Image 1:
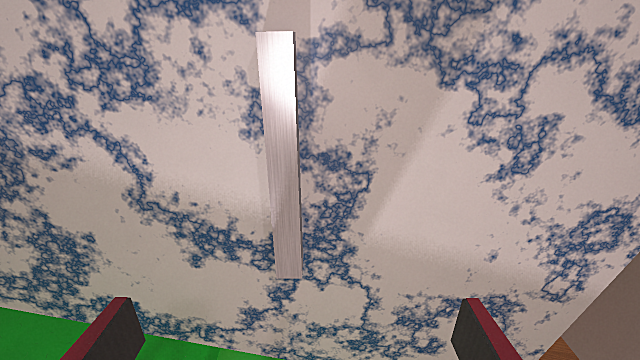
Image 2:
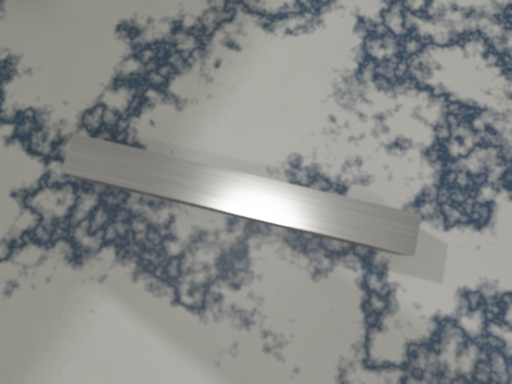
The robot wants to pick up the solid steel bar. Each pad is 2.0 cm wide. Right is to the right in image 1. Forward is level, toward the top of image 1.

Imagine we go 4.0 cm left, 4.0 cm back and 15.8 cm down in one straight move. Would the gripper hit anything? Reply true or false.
false
